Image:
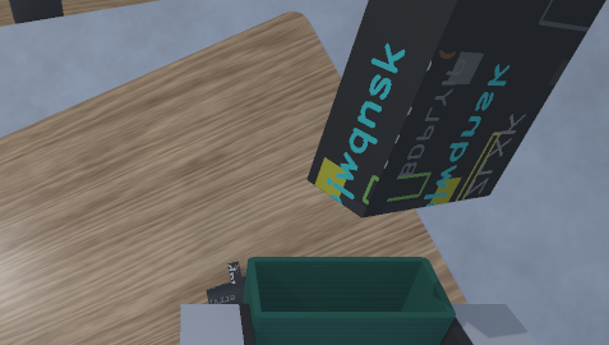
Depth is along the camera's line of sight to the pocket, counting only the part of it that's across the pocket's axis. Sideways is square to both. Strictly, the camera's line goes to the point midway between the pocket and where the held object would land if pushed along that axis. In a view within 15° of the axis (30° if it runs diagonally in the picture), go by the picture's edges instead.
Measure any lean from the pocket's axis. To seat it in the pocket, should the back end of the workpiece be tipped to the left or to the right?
left
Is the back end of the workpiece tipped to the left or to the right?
right
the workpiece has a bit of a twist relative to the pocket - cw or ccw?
ccw
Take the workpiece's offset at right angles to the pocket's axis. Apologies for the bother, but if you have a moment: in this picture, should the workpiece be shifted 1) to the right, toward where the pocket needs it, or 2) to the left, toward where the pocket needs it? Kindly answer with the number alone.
2
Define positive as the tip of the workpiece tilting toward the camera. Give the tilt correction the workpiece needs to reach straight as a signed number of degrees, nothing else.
-11
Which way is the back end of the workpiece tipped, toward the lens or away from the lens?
Away from the lens
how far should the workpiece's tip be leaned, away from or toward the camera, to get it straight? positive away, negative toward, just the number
+11°
